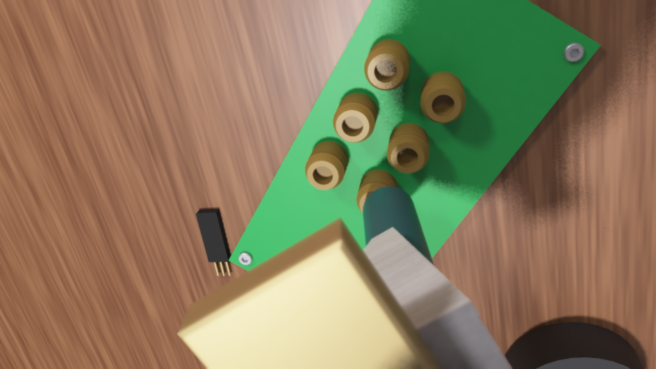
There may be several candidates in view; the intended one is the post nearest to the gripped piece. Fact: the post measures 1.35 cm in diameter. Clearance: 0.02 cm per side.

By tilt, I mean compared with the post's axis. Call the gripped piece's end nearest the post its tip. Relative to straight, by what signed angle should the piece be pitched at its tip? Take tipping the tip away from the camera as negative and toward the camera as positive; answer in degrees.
+7°

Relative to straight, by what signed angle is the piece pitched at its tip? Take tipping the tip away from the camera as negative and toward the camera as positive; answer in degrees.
-7°

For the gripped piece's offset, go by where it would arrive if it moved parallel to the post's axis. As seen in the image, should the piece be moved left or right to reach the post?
Left

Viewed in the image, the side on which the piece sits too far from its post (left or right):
Right

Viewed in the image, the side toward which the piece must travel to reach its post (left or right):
Left

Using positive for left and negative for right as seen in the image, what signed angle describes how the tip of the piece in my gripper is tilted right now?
7°

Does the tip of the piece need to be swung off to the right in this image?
Yes.

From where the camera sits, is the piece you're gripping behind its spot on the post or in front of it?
In front
